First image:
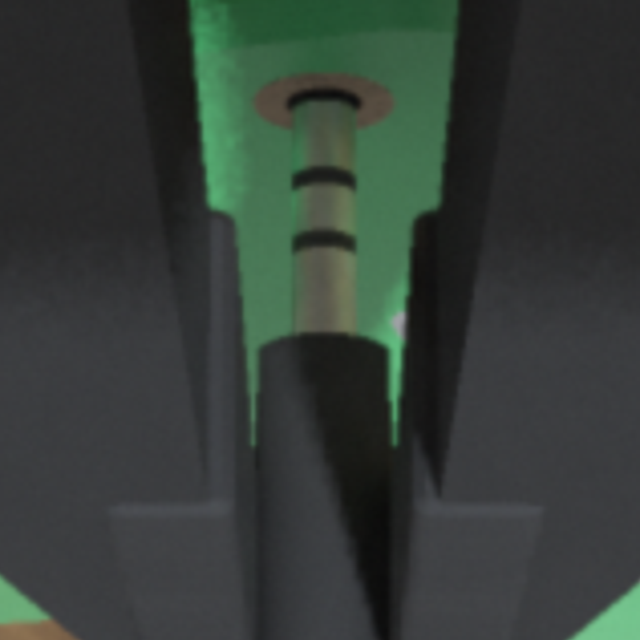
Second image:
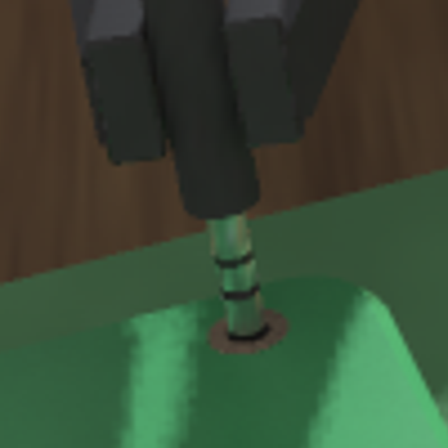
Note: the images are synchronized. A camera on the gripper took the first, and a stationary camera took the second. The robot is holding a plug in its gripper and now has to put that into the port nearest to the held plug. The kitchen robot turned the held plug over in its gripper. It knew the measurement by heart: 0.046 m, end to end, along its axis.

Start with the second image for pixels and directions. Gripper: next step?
It's lined up and straight, so push it straight in.
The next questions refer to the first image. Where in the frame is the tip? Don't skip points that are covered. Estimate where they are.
(323,105)
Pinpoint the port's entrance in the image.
(323,103)
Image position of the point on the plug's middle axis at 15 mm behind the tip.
(324,372)
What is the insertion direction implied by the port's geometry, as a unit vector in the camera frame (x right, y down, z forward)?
[0.00, -0.99, 0.16]
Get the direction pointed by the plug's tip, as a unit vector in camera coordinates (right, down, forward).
[0.00, -0.99, 0.15]
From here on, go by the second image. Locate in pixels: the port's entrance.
(248,331)
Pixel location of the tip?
(248,329)
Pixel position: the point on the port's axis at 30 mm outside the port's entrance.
(191,45)
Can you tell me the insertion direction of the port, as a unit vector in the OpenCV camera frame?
[0.17, 0.89, 0.43]
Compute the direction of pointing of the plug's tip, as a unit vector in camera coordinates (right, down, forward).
[0.17, 0.89, 0.43]
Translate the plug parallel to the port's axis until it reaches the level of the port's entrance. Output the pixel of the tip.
(248,331)
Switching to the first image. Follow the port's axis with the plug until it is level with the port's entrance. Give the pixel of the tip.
(323,102)
